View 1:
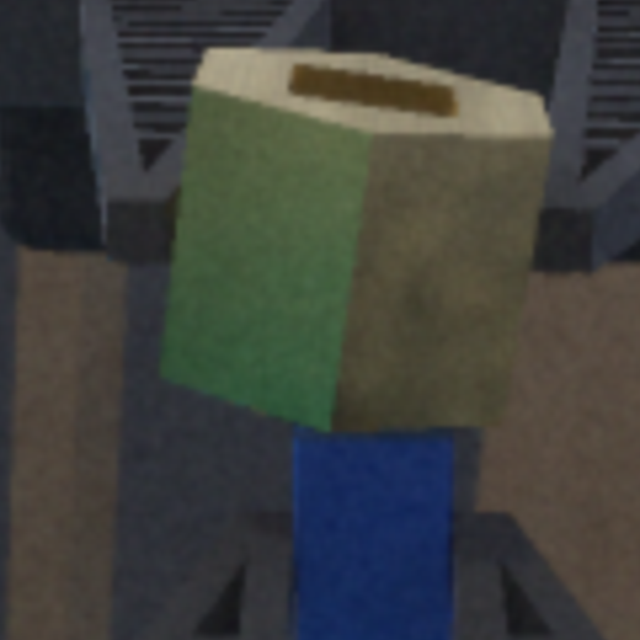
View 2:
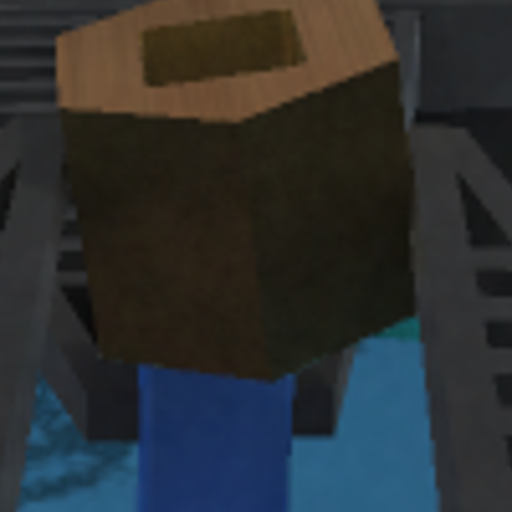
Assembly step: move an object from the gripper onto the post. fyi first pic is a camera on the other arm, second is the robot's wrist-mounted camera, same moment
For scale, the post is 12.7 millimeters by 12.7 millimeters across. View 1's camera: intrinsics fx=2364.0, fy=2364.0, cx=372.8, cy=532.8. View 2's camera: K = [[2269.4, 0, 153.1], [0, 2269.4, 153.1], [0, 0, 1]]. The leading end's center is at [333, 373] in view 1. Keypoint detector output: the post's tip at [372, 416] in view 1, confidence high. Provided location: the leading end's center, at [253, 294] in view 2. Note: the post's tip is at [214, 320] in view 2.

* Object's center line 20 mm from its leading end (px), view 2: [225, 82]
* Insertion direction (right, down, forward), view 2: [-0.01, 0.90, 0.44]
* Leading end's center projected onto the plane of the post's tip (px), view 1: [333, 412]
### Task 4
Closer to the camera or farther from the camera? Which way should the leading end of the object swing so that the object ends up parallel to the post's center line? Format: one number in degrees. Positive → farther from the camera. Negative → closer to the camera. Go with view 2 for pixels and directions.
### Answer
+1.2
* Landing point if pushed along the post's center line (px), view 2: [252, 327]
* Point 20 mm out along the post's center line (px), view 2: [220, 113]
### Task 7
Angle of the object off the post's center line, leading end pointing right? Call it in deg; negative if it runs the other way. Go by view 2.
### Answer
+8.4
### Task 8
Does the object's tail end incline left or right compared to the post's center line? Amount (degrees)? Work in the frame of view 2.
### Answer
Left, 8.4°
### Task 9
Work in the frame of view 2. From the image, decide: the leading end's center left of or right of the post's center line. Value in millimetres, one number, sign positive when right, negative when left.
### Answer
+3
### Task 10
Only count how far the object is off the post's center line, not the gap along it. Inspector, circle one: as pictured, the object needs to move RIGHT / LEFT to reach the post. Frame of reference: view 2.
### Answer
Left
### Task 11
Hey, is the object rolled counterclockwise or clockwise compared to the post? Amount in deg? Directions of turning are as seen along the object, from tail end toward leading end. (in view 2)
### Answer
Clockwise, 0.9°
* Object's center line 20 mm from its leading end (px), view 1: [368, 131]
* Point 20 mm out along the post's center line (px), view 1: [372, 171]
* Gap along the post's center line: 3 mm
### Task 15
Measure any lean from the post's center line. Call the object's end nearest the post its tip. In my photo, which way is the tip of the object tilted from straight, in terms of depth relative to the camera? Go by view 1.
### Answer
Away from the camera
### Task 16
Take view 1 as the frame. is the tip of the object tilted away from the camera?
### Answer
yes
